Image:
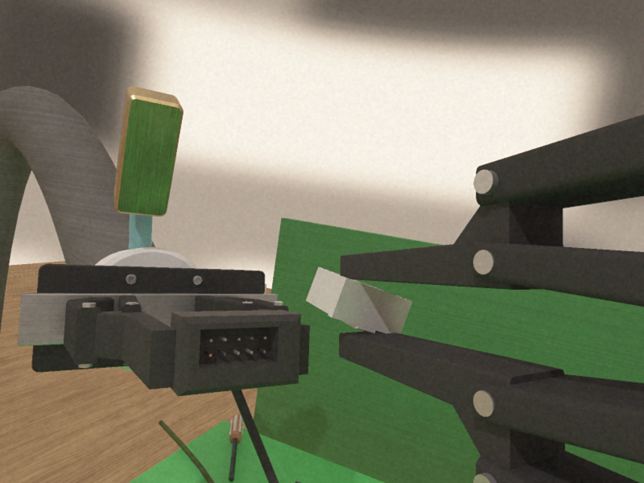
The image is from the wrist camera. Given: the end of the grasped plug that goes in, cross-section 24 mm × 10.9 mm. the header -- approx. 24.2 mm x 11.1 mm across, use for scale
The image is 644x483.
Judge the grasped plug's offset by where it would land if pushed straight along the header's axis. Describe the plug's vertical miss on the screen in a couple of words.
Too far up

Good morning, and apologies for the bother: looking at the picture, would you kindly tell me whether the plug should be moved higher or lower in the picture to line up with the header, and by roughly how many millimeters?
Lower, by 23 mm

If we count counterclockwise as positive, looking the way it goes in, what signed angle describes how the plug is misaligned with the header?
-15°

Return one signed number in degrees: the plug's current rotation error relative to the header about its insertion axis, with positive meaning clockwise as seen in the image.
15

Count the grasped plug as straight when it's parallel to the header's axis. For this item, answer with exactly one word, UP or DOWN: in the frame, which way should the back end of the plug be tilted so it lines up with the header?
UP

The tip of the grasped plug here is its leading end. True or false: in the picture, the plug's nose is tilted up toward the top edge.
True

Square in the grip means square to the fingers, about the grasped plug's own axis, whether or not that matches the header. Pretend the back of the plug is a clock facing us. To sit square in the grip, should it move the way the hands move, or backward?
It should move backward, 16°.

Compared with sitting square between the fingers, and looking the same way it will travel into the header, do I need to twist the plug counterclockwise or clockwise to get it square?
counterclockwise

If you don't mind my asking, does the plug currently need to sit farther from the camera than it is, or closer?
closer

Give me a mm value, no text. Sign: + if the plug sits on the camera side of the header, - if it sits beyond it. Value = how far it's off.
-26
